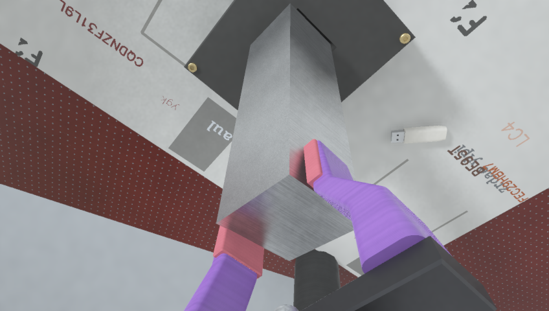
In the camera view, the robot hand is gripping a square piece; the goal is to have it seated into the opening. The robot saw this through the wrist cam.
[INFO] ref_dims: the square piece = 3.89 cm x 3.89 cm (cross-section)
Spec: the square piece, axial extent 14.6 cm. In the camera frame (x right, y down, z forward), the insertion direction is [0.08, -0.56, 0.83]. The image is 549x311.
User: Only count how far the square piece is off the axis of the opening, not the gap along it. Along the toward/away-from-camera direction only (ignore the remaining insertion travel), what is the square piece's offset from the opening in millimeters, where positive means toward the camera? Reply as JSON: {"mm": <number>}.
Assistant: {"mm": 6.3}
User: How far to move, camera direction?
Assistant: 6.3 mm away from the camera.
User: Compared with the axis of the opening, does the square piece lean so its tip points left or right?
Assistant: Left
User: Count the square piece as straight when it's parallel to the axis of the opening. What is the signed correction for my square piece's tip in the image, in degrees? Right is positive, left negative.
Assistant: 3°
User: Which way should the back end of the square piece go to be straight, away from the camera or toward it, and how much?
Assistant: Toward the camera, 10 degrees.
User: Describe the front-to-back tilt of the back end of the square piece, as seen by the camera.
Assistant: Leaning away from the camera
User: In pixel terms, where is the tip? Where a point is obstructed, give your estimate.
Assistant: [290, 44]
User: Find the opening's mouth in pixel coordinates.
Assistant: [298, 48]
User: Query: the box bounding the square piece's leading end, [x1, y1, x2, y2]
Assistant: [250, 3, 330, 79]
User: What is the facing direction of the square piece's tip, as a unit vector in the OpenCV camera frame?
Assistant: [0.04, -0.70, 0.72]
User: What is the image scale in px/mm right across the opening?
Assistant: 1.4
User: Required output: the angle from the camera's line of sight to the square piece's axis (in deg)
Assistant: 26°
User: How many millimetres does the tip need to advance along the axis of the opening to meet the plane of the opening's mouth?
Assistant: Hard to tell from this far: probably 1 to 28 mm. A closer look would settle it.
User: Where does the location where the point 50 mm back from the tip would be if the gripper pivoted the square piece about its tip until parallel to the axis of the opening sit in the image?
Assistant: [286, 69]
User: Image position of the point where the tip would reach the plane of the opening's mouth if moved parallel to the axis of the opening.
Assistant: [290, 39]
